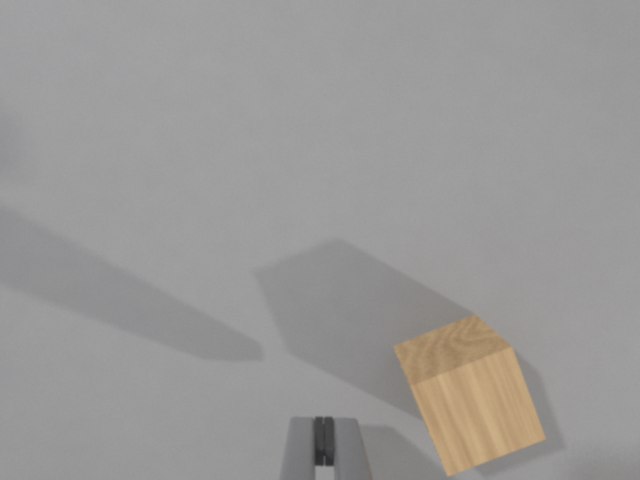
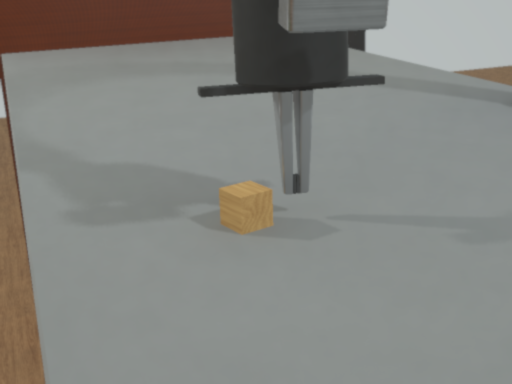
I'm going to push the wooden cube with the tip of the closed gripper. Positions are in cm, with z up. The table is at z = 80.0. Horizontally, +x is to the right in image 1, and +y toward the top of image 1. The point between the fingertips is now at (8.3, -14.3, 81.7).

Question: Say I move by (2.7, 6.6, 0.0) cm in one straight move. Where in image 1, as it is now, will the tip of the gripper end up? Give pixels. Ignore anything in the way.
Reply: (427, 186)

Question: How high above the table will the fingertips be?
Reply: 1.7 cm

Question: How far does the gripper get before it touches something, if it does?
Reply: All the way
